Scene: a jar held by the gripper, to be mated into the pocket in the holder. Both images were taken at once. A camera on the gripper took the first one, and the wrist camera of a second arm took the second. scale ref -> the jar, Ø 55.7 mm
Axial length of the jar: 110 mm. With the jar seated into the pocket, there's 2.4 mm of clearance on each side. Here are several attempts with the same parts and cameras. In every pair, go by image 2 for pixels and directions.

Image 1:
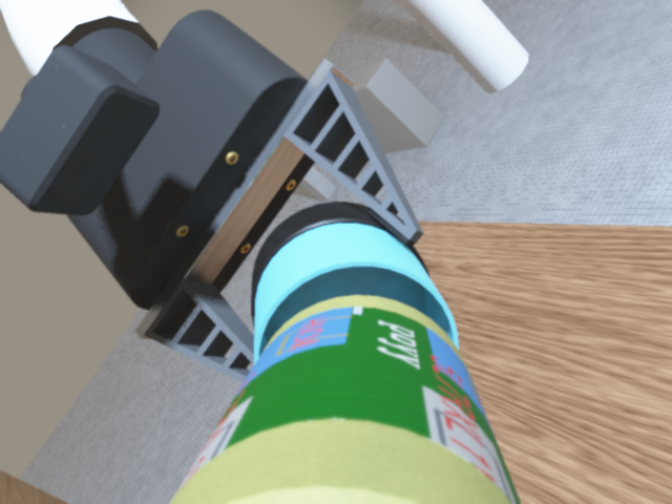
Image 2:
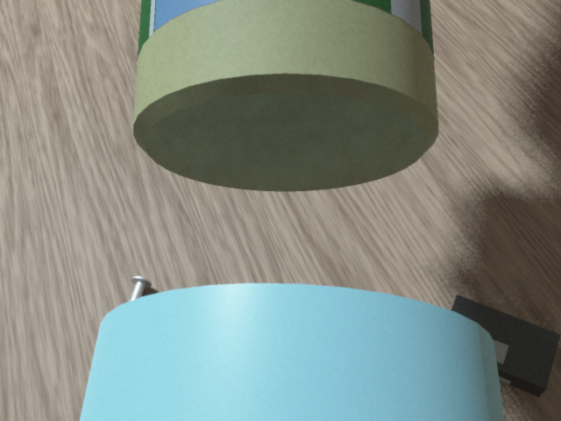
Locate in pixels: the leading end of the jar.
(285, 154)
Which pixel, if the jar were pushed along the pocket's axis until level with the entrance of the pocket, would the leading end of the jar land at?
(275, 338)

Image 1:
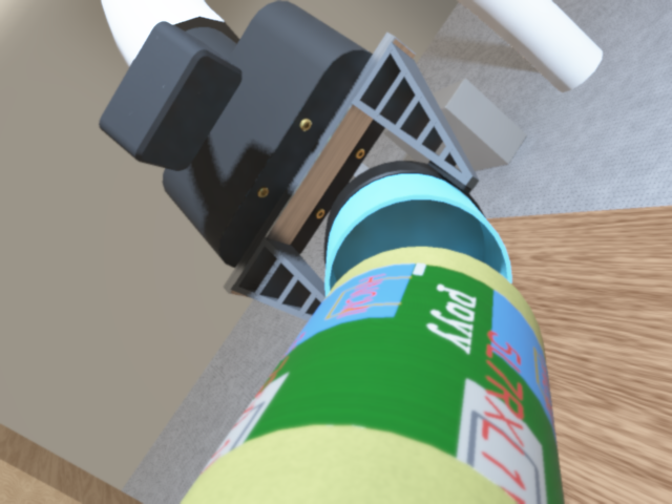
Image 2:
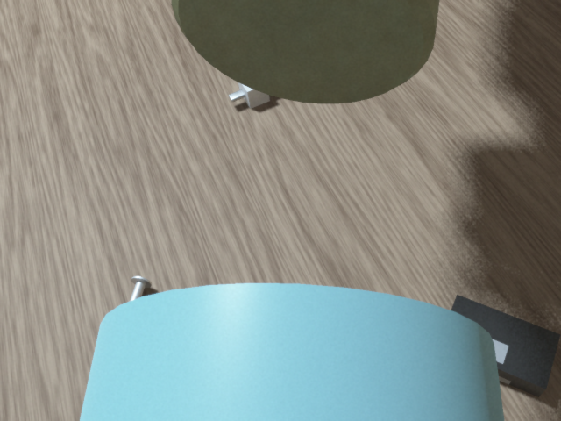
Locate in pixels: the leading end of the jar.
(298, 41)
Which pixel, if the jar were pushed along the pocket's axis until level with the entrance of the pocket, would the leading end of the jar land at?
(283, 338)

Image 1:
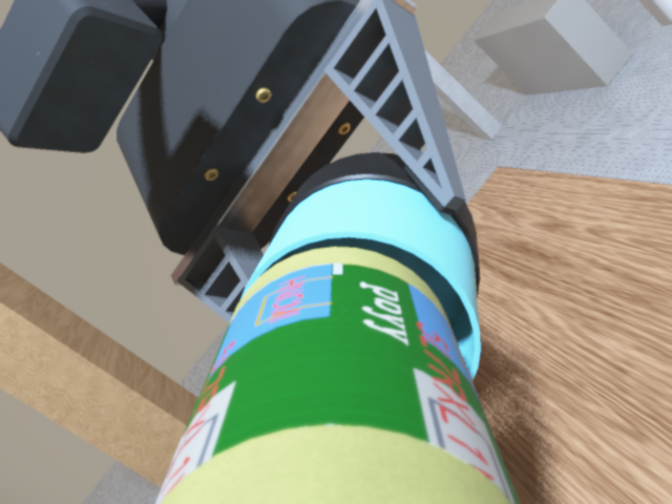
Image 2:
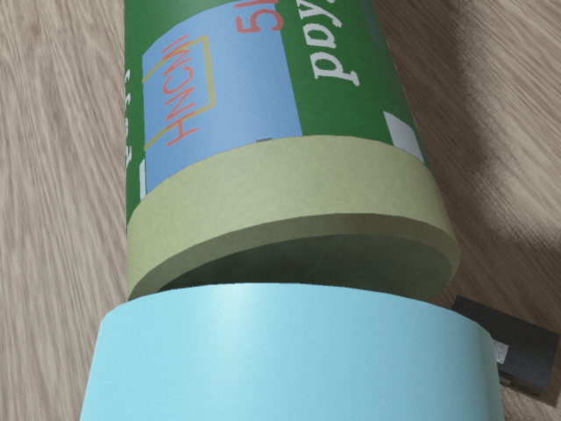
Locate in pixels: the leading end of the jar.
(298, 308)
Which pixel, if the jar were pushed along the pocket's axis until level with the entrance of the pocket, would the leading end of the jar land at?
(297, 346)

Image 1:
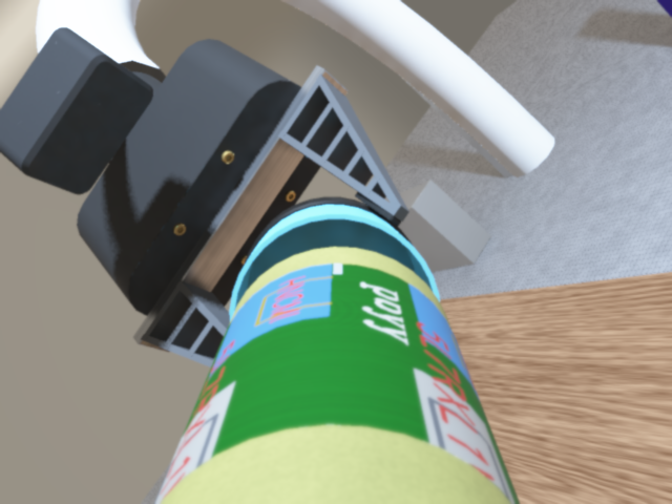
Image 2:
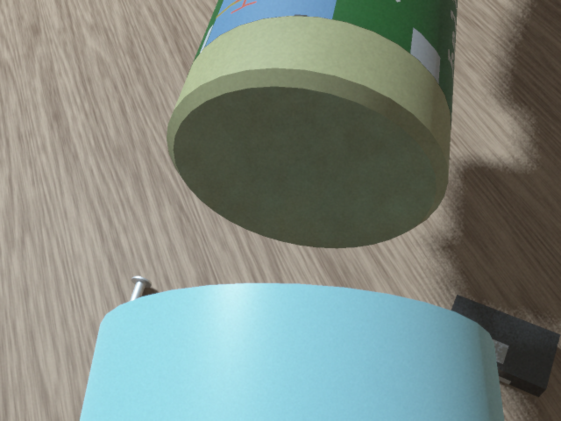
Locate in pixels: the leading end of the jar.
(300, 182)
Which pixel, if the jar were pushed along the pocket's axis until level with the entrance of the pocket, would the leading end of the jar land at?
(293, 351)

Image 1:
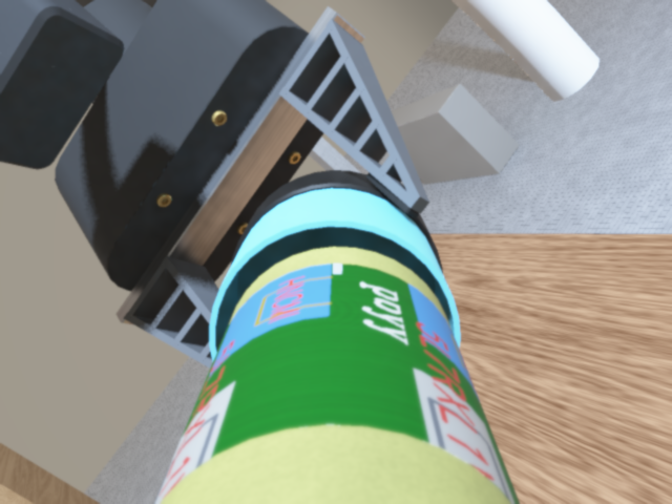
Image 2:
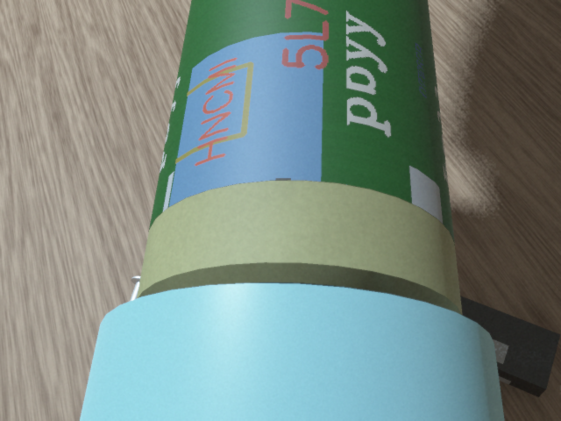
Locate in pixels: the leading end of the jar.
(296, 336)
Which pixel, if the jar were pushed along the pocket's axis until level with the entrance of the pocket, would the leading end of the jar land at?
(295, 354)
